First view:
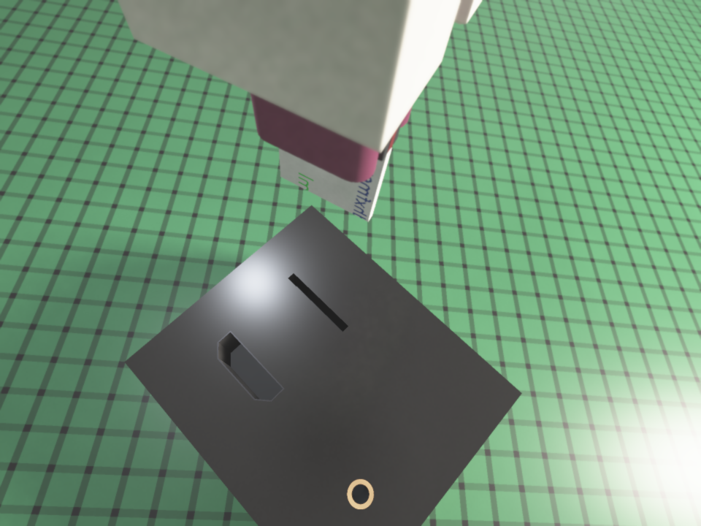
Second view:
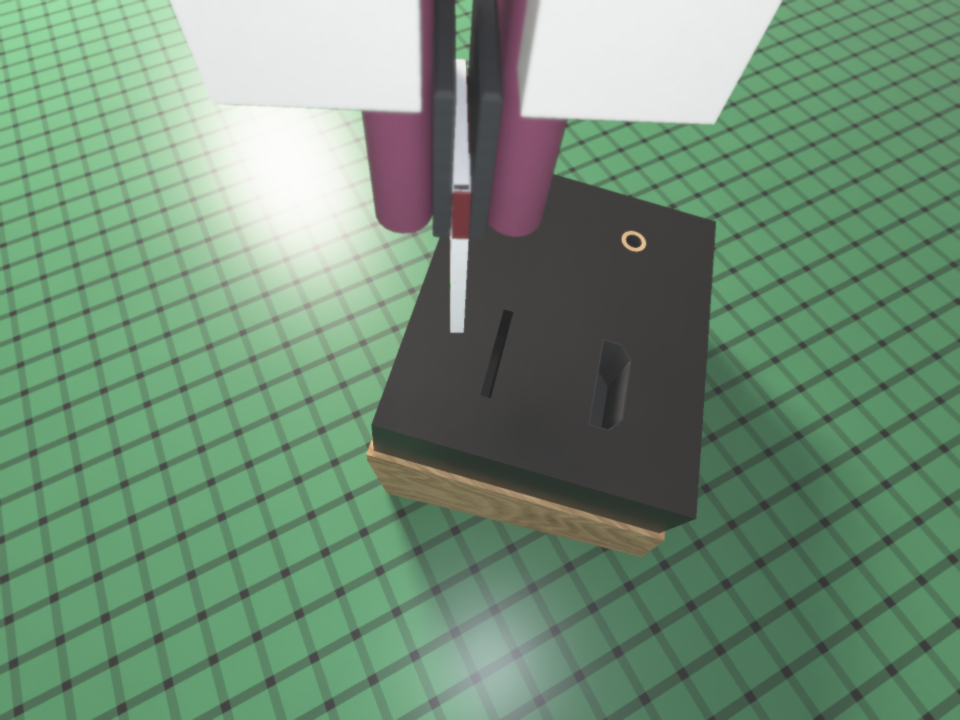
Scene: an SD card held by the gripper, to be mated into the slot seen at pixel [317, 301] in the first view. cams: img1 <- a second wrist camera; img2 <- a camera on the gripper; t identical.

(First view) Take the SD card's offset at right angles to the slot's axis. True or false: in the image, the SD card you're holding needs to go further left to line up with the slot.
True
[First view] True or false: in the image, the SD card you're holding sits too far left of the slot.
False
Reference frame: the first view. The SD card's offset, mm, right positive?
3.6 mm
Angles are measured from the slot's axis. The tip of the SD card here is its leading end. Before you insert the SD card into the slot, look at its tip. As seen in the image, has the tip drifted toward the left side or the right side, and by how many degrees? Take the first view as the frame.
The left side, 4 degrees
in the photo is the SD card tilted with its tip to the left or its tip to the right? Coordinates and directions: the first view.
left
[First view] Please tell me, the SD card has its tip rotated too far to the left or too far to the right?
Too far to the left.
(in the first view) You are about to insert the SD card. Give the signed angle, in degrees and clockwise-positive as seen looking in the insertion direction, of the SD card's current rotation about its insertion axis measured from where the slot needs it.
-16°
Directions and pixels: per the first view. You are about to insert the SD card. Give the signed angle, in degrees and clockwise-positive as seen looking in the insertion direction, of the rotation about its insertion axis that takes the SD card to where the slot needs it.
+16°
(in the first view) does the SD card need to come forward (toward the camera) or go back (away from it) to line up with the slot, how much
forward, 14.2 mm
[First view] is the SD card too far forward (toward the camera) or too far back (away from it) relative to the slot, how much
too far back, 14.2 mm
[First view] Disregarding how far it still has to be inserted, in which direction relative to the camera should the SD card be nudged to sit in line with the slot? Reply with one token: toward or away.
toward
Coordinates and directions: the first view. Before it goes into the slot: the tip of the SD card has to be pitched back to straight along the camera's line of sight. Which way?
Away from the lens
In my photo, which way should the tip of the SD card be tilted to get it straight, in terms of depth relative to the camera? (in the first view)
Away from the camera
